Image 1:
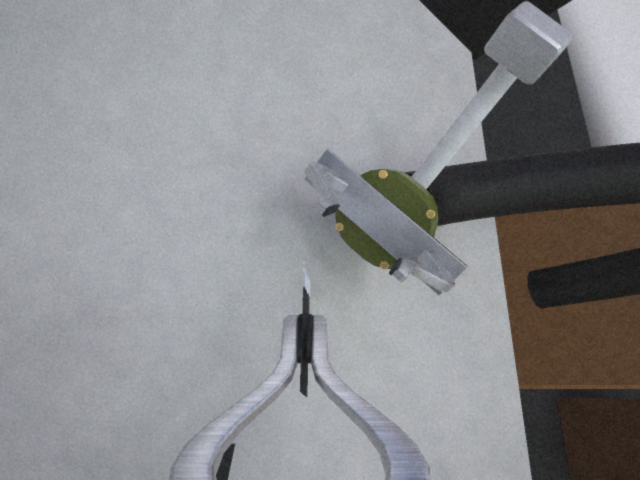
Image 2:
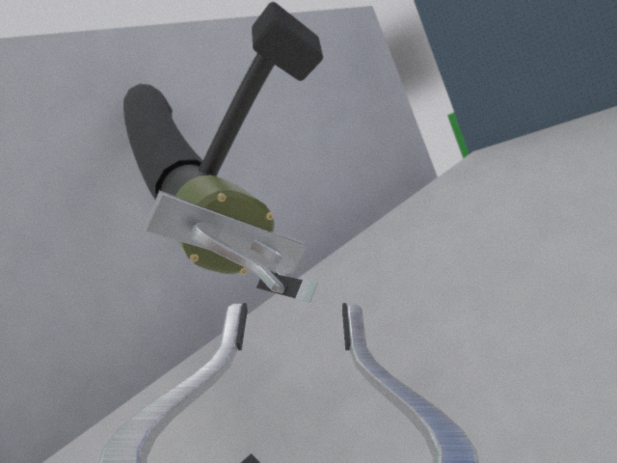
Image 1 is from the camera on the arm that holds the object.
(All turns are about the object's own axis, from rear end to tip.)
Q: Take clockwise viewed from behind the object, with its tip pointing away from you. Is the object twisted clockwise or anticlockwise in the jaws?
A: anticlockwise
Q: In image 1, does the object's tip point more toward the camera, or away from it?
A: away
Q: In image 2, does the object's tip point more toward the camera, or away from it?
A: toward
